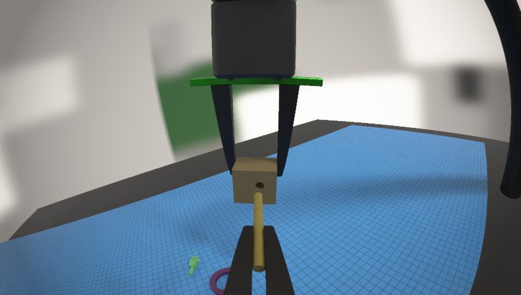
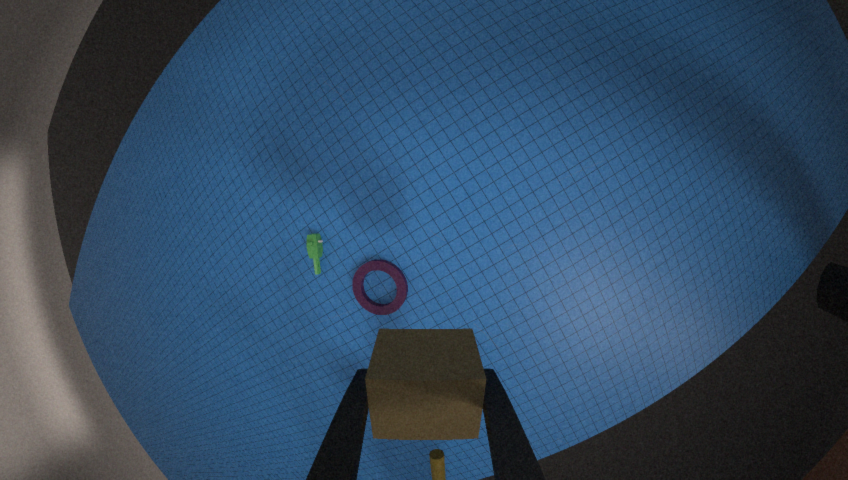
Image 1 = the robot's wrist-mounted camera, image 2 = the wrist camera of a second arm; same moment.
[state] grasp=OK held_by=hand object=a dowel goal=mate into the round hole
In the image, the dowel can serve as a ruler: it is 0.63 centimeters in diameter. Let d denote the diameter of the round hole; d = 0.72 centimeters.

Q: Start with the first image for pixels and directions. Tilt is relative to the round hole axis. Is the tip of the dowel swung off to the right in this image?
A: No.
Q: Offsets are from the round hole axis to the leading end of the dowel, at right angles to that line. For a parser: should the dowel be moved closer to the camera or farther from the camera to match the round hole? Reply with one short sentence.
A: It should be moved farther from the camera.
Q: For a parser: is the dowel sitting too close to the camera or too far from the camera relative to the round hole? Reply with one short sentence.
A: It is too close to the camera.
